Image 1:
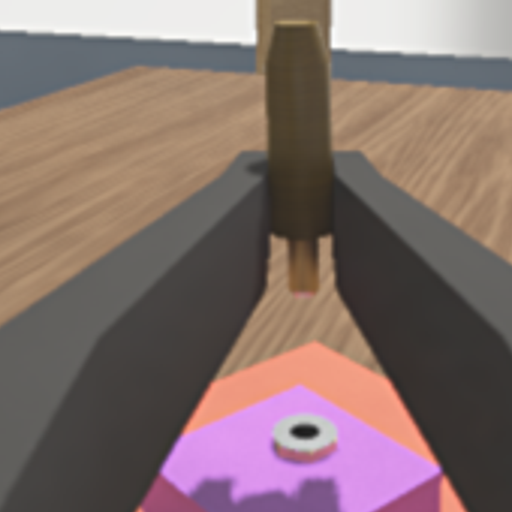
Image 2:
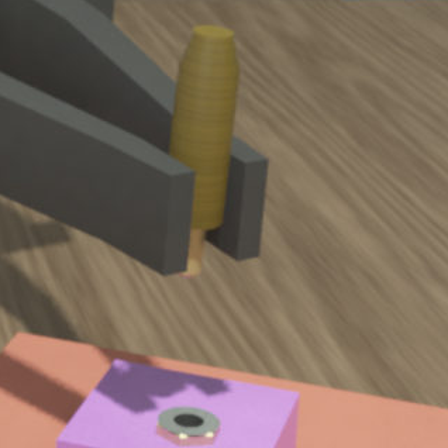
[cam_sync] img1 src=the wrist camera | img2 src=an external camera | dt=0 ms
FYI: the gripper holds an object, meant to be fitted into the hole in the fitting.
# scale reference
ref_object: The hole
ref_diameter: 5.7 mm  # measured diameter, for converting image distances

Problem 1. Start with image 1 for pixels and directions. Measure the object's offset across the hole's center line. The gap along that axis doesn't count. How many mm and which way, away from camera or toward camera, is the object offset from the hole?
3.5 mm toward the camera.

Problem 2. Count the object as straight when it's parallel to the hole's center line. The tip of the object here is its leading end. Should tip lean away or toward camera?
away

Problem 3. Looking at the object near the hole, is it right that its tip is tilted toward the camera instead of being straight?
Yes
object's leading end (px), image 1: (304, 293)
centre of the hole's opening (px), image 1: (304, 431)
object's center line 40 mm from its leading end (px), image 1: (297, 62)
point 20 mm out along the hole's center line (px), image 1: (304, 328)
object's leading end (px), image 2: (186, 272)
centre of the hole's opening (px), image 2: (188, 420)
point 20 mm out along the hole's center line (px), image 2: (194, 321)
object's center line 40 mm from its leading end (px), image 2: (209, 67)
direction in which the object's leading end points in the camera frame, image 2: [-0.08, 0.97, 0.25]
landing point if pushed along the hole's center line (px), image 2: (178, 413)
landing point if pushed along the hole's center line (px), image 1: (304, 442)

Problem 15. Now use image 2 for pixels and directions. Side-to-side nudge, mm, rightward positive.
2.0 mm
